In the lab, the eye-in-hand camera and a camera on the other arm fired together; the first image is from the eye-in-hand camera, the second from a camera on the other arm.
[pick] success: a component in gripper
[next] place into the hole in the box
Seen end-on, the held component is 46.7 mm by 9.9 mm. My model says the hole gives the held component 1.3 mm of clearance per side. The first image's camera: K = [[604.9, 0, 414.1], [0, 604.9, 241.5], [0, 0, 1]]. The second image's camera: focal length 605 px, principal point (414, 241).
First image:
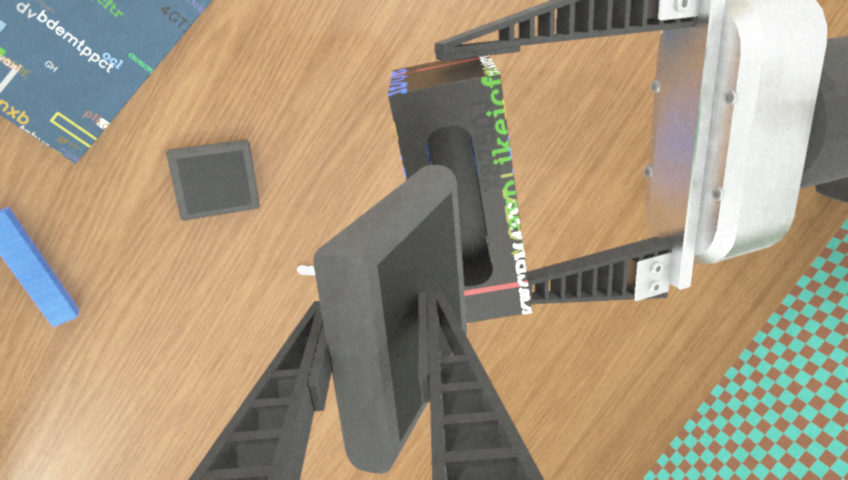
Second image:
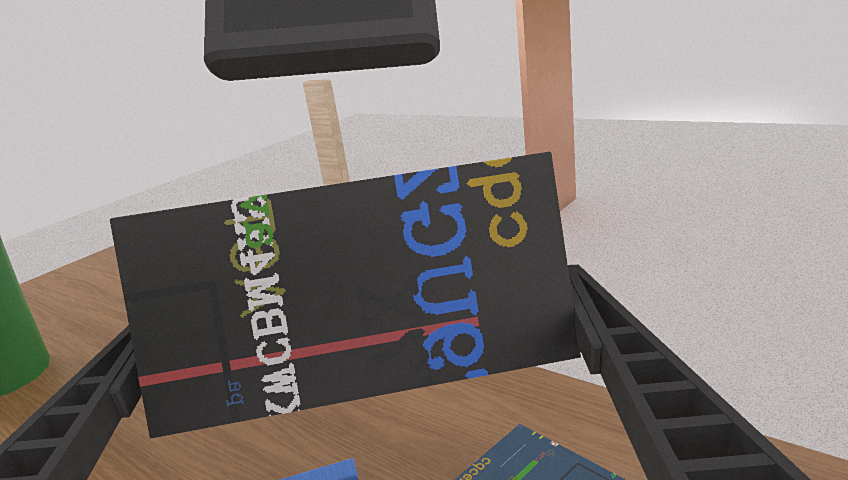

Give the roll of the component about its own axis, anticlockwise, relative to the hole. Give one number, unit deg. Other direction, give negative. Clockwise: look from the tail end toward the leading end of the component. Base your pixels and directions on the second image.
-5
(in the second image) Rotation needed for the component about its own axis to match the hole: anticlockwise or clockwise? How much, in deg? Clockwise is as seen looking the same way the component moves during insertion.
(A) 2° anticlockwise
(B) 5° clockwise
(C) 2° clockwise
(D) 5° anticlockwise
D
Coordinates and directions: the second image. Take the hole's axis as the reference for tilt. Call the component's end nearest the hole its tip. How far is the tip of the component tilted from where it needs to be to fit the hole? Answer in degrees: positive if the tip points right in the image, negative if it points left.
-6°
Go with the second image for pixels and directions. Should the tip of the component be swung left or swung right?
It should be swung right.
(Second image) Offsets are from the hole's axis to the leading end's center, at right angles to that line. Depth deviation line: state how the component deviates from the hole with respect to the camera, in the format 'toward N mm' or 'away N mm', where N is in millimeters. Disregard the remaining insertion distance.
away 5.9 mm
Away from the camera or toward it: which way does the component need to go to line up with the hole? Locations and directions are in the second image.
toward
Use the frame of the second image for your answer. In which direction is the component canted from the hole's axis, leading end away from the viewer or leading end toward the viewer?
Toward
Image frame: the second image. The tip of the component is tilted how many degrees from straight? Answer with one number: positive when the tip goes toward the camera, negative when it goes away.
+20°
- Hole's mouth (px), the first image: (461, 211)
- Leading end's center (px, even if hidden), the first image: (444, 256)
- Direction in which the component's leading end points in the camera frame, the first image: [0.36, -0.38, 0.85]
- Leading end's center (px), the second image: (323, 62)
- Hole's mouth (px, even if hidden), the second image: (344, 187)
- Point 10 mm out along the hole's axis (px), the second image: (336, 135)
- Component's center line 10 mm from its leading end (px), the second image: (321, 19)
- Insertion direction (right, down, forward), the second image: [0.16, 0.99, 0.05]
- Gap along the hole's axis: 25.5 mm
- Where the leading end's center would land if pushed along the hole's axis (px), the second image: (344, 189)
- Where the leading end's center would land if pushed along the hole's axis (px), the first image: (440, 215)
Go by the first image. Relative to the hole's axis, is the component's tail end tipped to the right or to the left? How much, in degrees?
Left, 20°
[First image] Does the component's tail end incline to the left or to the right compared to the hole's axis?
Left
